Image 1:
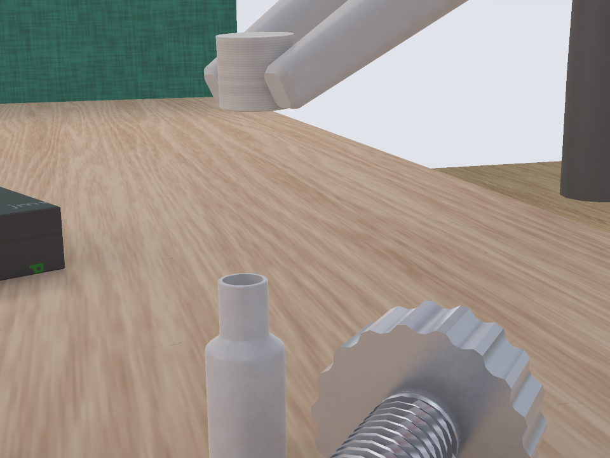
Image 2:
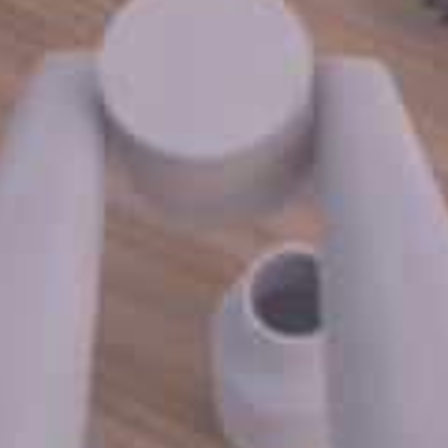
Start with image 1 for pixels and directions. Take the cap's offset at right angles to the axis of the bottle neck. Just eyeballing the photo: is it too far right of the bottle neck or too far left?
It's too far right.
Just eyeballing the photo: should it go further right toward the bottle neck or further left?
It should go further left.
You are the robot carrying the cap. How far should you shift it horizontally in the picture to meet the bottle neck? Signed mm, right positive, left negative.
-4.6 mm
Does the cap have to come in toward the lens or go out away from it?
out
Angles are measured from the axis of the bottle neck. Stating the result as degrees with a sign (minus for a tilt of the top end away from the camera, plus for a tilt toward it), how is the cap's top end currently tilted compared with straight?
+4°
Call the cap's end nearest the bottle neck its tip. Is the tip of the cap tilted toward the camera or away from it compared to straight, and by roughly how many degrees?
Away from the camera, 4°
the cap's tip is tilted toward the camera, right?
no
